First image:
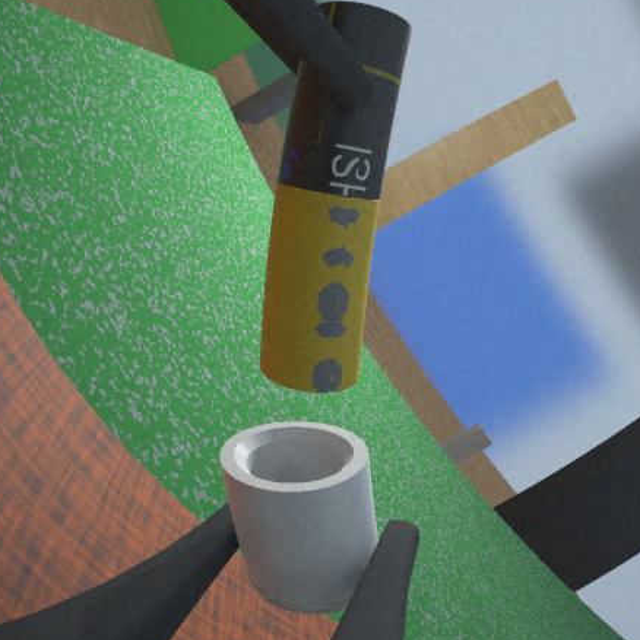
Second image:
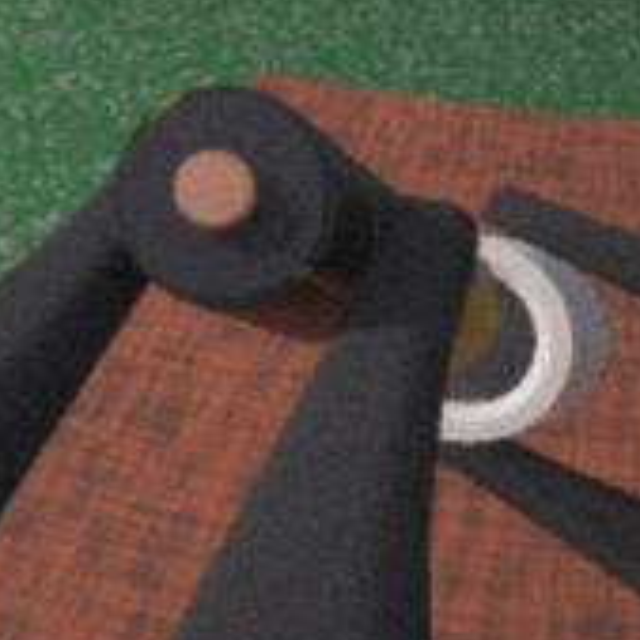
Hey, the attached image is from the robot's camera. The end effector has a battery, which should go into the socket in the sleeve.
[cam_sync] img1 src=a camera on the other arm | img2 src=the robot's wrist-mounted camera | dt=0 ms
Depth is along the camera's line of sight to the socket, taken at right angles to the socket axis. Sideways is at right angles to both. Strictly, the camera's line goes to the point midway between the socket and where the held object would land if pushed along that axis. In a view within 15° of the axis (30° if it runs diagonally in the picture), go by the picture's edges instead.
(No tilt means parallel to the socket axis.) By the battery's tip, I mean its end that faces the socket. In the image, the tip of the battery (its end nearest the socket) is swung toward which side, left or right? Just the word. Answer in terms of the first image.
left
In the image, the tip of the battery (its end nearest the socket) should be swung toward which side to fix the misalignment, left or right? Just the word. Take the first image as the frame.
right
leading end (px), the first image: (309, 373)
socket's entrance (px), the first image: (293, 452)
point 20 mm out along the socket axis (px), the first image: (281, 323)
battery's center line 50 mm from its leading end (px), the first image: (363, 18)
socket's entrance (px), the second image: (458, 336)
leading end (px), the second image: (424, 303)
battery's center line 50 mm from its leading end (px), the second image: (220, 193)
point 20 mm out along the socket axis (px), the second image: (395, 339)
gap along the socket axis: 13 mm
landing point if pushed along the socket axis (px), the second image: (462, 304)
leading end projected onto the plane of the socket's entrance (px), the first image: (316, 452)
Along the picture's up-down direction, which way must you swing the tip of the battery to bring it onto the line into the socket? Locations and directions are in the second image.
Upward
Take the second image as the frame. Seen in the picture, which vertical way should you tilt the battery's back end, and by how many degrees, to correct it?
Down, 7°
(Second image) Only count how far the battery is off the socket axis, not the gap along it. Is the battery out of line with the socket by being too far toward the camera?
Yes
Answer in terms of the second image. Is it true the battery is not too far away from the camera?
Yes
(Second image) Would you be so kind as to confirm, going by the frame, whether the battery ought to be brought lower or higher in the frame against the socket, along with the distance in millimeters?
Lower, 3 mm
